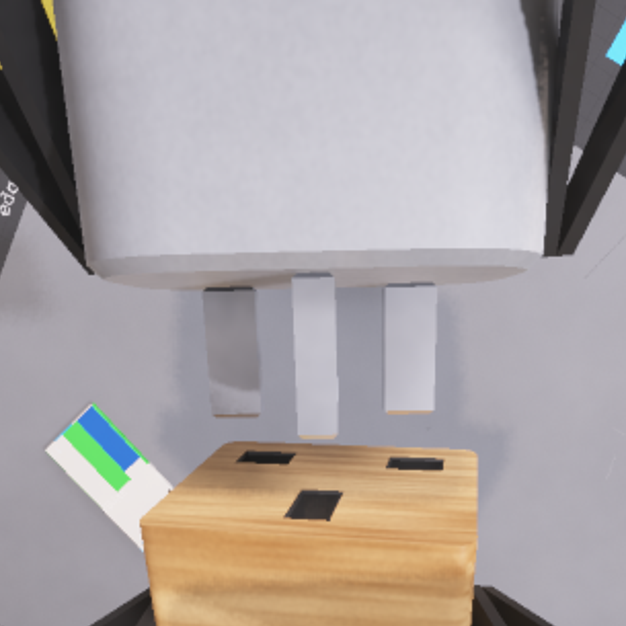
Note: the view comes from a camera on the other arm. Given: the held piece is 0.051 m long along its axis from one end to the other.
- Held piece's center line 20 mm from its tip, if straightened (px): (315, 234)
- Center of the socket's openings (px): (326, 483)

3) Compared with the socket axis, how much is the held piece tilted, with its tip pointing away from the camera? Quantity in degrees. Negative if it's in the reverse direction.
-8
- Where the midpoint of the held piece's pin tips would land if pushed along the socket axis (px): (323, 503)
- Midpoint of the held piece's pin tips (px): (321, 424)

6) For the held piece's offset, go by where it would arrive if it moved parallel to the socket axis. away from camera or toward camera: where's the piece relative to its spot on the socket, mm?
toward camera, 7 mm

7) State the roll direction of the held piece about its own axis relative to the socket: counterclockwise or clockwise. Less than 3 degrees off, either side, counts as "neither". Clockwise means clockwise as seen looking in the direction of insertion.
Counterclockwise

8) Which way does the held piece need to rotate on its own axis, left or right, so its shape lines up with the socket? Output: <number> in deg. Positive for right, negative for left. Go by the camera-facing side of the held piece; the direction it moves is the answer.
-10
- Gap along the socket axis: 10 mm
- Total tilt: 8 degrees
